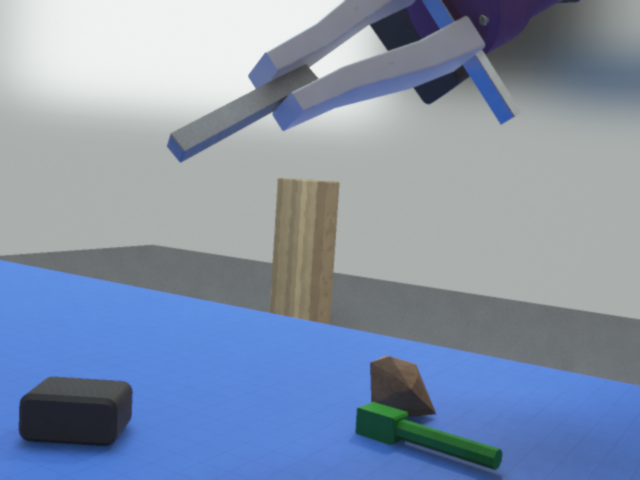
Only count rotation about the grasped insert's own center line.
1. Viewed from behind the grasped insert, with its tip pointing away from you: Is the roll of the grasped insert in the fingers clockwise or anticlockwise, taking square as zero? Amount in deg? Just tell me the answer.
11 degrees clockwise
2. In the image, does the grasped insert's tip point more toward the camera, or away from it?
Toward
